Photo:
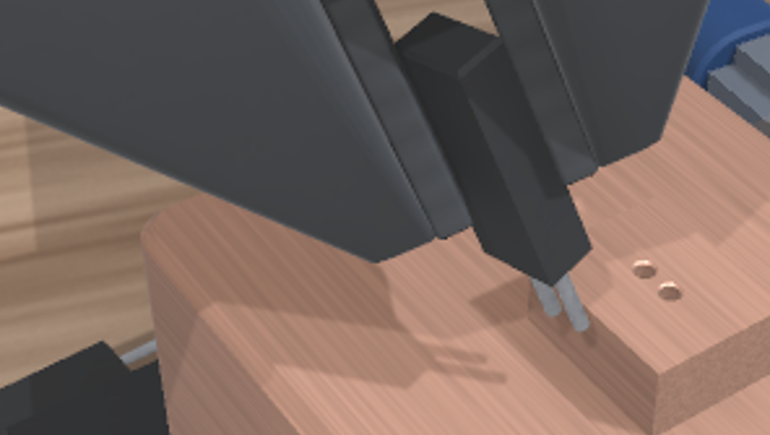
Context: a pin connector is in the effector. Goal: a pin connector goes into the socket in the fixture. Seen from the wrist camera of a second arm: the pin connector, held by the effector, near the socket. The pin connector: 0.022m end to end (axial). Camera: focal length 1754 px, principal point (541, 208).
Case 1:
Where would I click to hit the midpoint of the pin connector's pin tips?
(567, 317)
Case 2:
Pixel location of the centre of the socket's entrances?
(656, 280)
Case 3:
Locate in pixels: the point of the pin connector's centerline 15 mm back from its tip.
(487, 137)
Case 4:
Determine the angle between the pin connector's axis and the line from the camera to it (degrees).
47
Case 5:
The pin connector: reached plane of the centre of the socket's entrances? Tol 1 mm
yes
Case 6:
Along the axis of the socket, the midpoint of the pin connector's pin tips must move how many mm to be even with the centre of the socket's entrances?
1 mm
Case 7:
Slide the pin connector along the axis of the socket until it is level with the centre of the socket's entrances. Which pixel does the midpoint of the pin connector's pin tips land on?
(567, 327)
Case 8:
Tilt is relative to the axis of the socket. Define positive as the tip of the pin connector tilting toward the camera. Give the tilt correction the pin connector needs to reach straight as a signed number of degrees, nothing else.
3
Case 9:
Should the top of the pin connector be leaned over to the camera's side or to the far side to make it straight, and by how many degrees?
To the far side, 3 degrees.
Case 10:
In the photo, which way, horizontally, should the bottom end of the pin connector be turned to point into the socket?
Left
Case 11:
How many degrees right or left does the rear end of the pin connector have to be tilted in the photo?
19° right.
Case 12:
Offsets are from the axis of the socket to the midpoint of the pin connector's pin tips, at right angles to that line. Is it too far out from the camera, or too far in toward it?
Too far in toward the camera, 5 mm.
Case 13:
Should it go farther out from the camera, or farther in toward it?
Farther out from the camera, 5 mm.
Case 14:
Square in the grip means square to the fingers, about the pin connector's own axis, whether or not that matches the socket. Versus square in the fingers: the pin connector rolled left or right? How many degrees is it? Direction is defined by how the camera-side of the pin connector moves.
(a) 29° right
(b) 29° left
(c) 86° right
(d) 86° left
a
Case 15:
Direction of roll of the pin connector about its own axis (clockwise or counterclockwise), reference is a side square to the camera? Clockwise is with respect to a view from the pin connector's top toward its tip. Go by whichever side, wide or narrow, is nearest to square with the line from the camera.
counterclockwise
